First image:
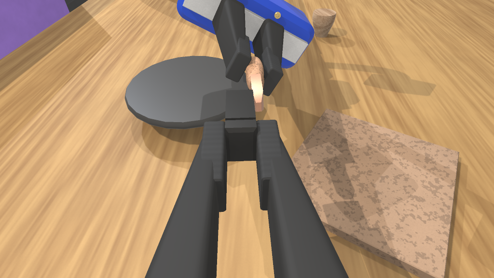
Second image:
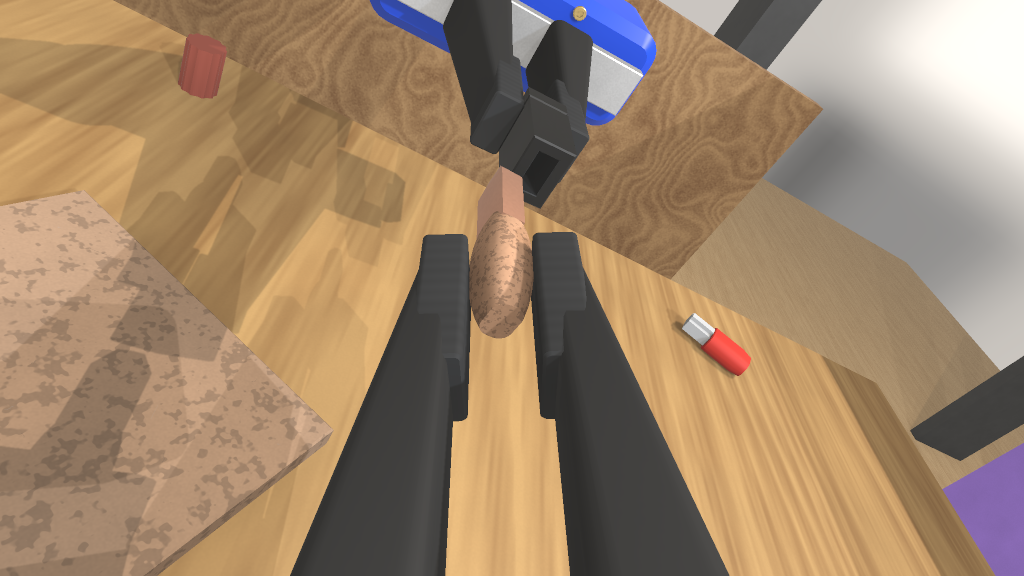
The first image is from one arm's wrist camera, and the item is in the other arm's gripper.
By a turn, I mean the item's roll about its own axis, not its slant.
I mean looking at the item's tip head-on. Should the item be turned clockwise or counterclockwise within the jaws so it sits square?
Clockwise

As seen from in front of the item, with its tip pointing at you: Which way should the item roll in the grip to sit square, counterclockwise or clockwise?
Clockwise

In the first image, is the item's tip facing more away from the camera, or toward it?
Toward

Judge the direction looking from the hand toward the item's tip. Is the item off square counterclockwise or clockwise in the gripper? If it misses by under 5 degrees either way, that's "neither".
Clockwise

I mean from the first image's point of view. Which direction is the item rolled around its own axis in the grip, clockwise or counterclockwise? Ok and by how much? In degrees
32 degrees counterclockwise
